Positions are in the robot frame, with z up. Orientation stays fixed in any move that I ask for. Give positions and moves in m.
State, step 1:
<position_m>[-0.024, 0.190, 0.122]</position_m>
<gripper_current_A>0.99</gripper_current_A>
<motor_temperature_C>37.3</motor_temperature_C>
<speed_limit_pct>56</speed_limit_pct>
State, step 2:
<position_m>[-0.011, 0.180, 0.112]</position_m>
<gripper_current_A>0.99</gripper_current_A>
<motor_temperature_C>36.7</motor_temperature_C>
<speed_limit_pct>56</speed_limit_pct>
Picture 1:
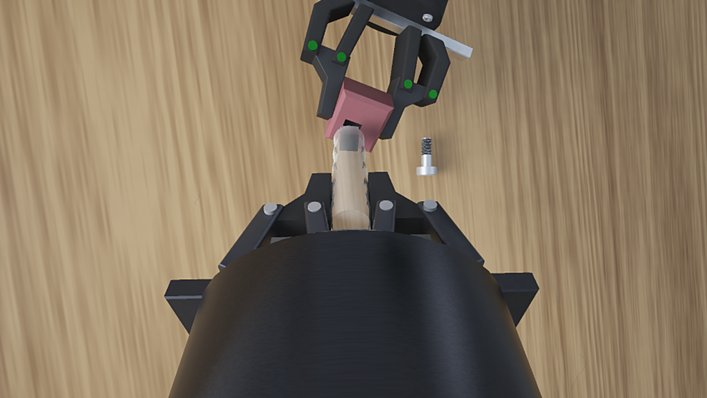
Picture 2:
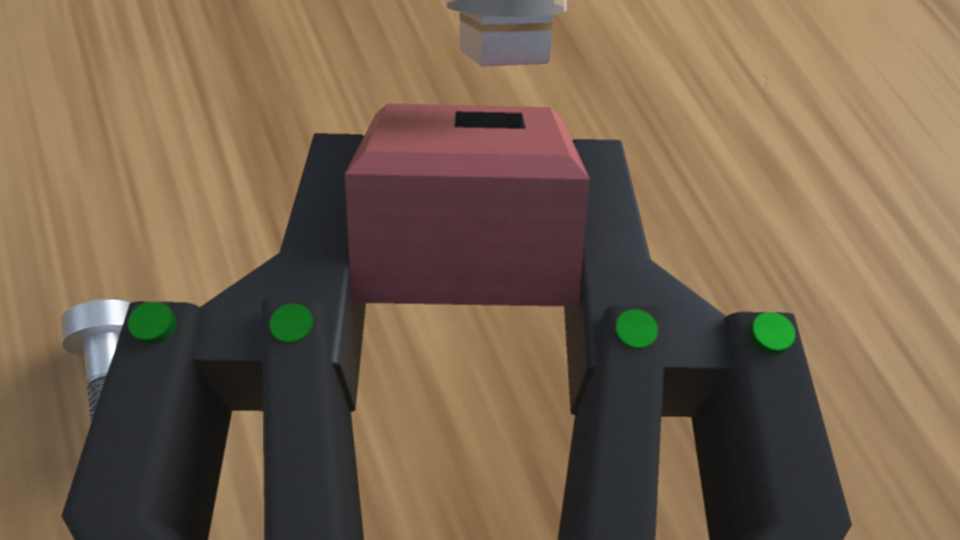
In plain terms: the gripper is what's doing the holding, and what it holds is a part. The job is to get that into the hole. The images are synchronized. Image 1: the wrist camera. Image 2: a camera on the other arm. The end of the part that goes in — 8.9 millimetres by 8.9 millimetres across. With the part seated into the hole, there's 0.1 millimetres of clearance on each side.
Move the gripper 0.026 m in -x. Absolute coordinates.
[-0.037, 0.180, 0.112]

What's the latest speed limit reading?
56%
